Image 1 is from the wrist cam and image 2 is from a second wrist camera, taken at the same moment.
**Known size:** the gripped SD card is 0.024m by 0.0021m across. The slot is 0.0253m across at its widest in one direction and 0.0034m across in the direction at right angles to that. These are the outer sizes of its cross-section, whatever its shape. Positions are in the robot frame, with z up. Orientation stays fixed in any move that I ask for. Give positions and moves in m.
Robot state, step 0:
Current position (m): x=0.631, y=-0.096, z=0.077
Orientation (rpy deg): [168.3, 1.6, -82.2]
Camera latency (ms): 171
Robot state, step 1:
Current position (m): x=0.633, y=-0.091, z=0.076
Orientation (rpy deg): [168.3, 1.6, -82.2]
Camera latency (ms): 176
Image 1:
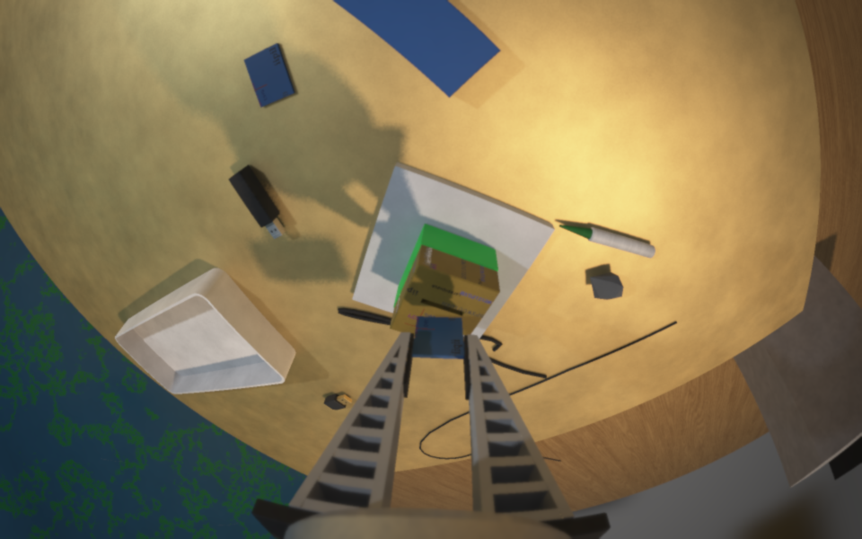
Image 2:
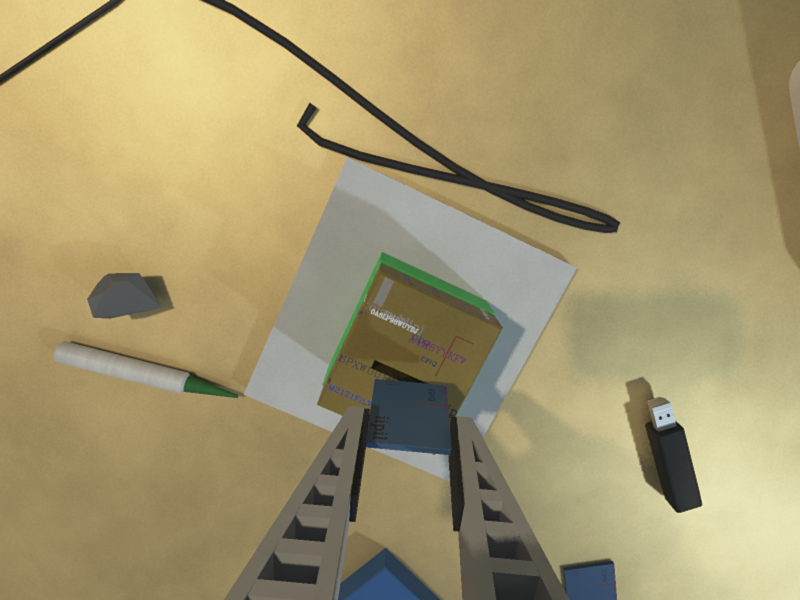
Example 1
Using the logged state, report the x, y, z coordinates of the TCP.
x=0.633, y=-0.091, z=0.076
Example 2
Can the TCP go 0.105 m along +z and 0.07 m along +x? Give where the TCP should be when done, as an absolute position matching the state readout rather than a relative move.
x=0.703, y=-0.091, z=0.181
